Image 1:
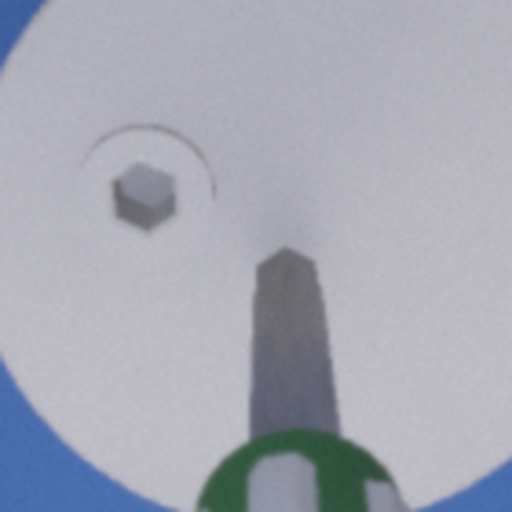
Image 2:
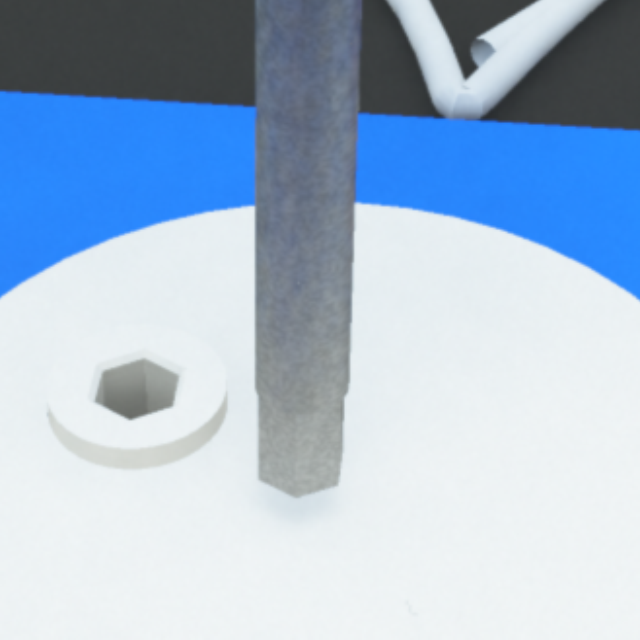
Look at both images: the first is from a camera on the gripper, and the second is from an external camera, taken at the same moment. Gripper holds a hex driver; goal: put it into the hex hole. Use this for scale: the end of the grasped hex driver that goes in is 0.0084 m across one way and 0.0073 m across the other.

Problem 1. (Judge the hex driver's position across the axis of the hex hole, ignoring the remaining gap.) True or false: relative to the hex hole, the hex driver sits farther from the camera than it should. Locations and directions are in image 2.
False

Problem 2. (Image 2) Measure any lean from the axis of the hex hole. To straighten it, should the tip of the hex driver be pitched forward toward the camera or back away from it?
The tip should be pitched back away from the camera.

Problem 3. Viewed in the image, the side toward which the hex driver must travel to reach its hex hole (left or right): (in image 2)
Left

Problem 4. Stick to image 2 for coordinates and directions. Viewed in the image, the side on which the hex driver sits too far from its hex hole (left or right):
Right
